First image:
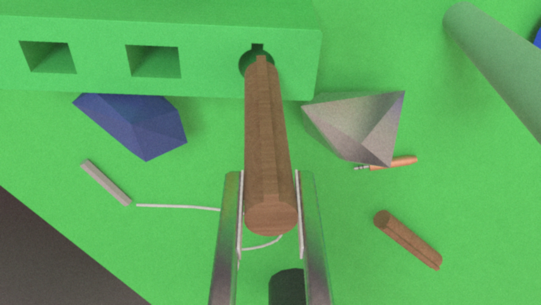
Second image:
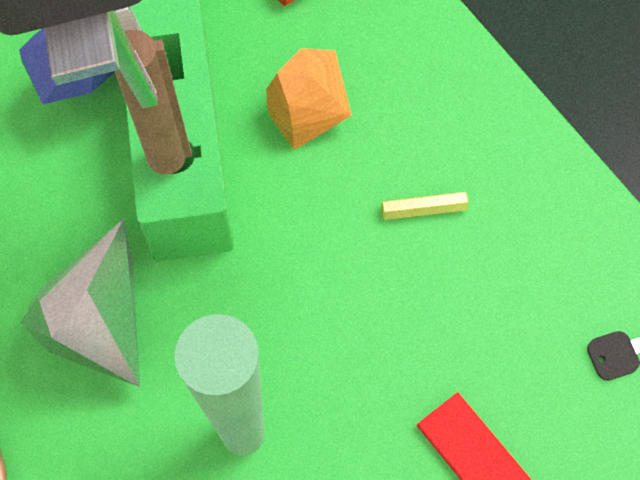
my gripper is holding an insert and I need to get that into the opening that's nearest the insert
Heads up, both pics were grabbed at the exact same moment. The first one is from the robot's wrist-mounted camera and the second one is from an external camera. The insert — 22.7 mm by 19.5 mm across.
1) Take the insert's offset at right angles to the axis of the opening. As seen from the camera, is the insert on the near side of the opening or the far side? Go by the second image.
near

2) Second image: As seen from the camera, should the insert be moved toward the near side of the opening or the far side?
far

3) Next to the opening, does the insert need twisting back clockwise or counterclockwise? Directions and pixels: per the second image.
clockwise

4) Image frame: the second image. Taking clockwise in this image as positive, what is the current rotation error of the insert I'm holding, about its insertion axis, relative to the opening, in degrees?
-3.5°

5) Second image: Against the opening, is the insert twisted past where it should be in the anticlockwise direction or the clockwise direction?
anticlockwise

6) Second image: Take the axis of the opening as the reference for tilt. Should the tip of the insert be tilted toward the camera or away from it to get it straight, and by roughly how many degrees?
Toward the camera, 2.0°

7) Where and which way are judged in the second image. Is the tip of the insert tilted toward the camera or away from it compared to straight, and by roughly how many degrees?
Away from the camera, 2.0°

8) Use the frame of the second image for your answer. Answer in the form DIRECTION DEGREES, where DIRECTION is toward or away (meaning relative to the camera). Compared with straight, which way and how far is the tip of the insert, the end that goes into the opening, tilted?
away 2.0

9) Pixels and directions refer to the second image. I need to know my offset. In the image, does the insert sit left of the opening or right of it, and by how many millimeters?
Left of it, 4.2 mm

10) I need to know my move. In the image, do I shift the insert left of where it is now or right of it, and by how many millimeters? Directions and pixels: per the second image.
Right of it, 4.2 mm
